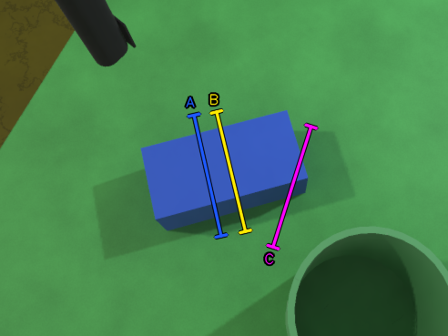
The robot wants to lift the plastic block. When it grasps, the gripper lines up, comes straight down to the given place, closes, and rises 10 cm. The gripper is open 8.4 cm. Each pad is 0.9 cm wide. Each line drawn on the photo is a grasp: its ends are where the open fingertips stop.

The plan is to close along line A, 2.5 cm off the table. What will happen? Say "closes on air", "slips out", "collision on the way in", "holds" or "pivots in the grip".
holds
